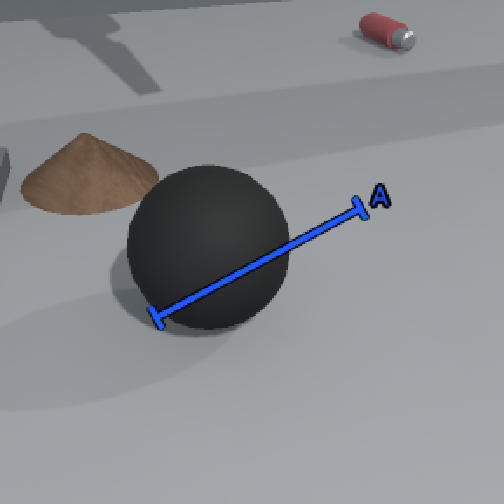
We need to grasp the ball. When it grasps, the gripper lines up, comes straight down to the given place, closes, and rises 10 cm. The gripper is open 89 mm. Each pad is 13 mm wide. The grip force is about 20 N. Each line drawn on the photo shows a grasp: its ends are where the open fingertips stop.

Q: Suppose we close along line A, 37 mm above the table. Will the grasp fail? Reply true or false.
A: true
